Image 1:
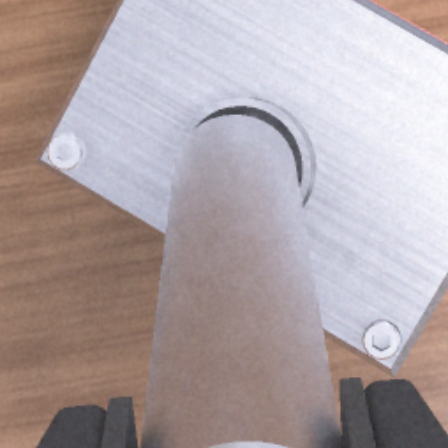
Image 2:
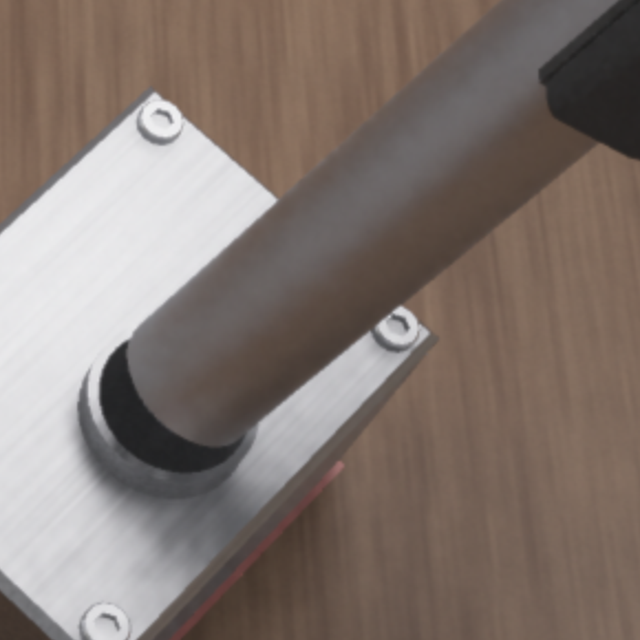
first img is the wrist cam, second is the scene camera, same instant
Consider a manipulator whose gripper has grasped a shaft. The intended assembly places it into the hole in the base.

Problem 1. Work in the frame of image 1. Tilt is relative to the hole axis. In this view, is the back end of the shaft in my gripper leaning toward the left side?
No
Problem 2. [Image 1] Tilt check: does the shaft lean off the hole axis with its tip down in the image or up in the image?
Up
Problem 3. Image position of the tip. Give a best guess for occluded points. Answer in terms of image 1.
(234, 168)
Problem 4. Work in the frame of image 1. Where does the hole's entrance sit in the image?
(241, 168)
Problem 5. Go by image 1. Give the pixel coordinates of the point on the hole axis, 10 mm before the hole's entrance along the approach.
(227, 172)
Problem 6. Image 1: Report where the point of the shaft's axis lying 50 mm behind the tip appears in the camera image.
(238, 303)
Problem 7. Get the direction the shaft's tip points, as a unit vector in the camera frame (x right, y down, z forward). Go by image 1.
[-0.10, -0.37, 0.92]
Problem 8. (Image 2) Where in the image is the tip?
(181, 388)
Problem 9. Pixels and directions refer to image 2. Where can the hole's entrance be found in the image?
(174, 400)
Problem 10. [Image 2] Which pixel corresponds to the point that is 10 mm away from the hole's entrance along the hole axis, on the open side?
(194, 370)
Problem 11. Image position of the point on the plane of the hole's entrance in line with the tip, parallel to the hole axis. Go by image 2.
(172, 400)
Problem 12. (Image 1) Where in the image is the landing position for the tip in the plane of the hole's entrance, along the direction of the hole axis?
(240, 167)
